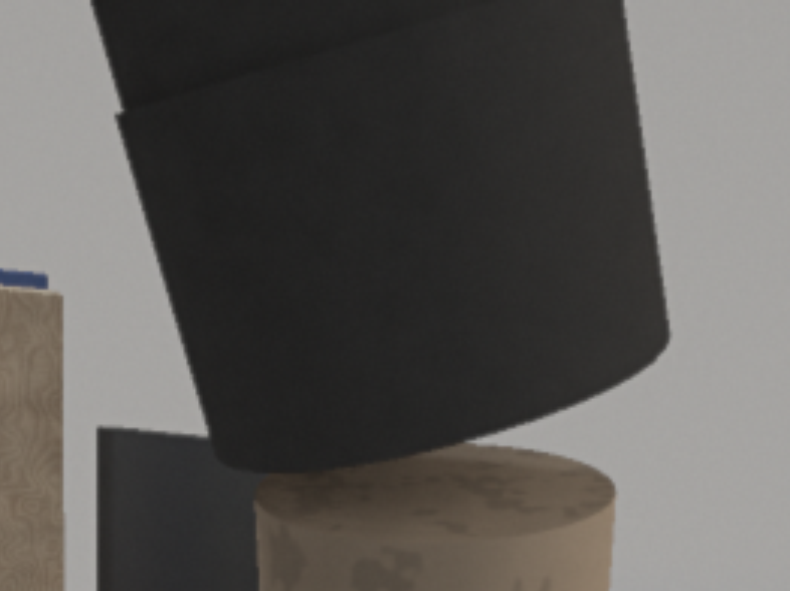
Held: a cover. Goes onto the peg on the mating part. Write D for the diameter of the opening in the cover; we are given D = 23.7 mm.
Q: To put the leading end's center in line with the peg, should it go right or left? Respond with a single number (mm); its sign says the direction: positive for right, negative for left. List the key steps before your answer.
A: Leading end at [437, 394], peg at [434, 487]
Gap along the axis ≈ 4.8 mm
Pushed straight on, it lands at [436, 467]
Its miss has a component of 2.8 px right
Scale that way ≈ 15.1 px/mm
Offset = 2.8 / 15.1 = 0.2 mm
Final answer: -0.2

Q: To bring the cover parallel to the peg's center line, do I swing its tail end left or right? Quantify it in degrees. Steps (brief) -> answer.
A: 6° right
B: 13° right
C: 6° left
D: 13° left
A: Leading end at [437, 394]
20 mm back along its center line: [364, 57]
If it were straight, that would be at [440, 45]
The difference has a component of 76.0 px left
At about 16.83 px/mm, that's 76.0 / 16.83 = 4.5 mm
Its tail end leans asin(4.5 / 20) = 13° that way, so its leading end points right
Final answer: B

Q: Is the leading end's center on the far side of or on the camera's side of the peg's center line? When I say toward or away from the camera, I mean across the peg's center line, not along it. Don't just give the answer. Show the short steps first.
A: Leading end at [437, 394], peg at [434, 487]
Gap along the axis ≈ 4.8 mm
Pushed straight on, it lands at [436, 467]
Its miss has a component of 20.0 px away from the camera
Scale that way ≈ 4.05 px/mm
Offset = 20.0 / 4.05 = 4.9 mm
Final answer: Far side

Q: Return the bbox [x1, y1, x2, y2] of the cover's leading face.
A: [216, 323, 670, 474]

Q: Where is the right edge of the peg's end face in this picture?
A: [615, 486]

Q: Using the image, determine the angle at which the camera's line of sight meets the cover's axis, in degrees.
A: 79

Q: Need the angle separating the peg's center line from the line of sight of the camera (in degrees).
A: 75

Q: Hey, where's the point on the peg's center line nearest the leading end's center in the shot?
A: [434, 411]

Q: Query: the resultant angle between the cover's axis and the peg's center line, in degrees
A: 13
